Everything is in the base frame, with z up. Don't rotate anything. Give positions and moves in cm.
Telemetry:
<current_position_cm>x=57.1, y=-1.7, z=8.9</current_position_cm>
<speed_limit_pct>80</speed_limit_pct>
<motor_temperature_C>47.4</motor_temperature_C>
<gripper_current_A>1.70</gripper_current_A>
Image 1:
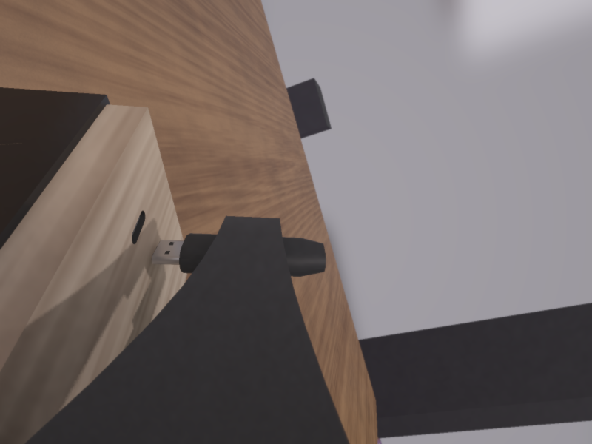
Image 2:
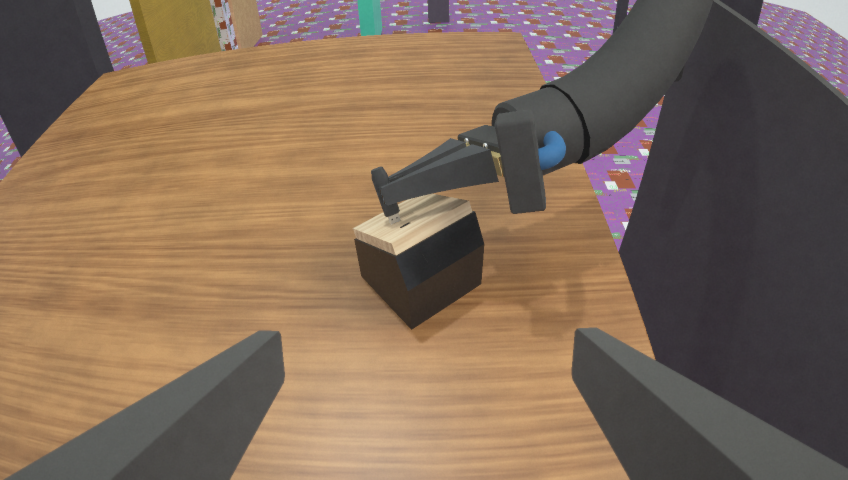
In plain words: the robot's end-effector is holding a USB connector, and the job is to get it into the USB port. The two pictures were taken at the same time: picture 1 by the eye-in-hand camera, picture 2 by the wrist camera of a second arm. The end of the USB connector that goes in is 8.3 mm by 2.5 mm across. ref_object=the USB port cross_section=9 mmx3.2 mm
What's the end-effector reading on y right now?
-1.7 cm
